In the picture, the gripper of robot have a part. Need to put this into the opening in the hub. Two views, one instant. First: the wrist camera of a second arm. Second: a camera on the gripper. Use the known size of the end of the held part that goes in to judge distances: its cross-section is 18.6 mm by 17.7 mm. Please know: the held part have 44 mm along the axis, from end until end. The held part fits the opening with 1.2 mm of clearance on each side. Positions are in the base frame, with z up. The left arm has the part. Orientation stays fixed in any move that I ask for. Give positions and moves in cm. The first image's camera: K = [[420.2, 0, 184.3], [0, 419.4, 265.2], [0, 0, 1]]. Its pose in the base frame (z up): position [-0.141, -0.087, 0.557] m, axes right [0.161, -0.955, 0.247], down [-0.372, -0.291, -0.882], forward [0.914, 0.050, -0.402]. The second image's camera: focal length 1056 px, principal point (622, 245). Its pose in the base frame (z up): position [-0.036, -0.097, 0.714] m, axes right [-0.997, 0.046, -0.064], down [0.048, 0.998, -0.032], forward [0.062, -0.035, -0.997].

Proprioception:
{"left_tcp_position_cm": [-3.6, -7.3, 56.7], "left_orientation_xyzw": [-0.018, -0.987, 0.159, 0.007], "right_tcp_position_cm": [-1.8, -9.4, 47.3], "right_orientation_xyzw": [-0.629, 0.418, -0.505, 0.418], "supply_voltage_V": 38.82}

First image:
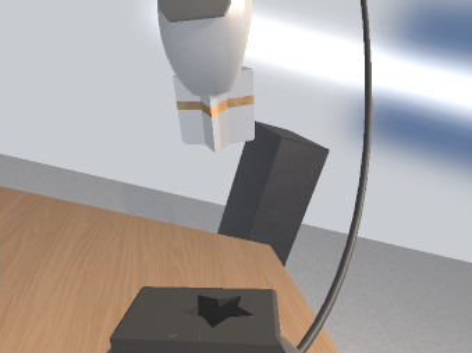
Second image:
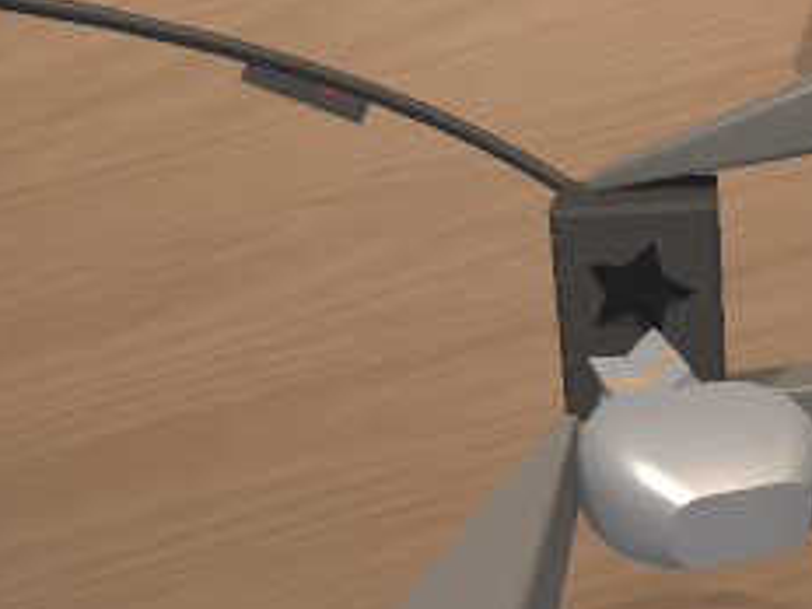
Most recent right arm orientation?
[-0.629, 0.418, -0.505, 0.418]
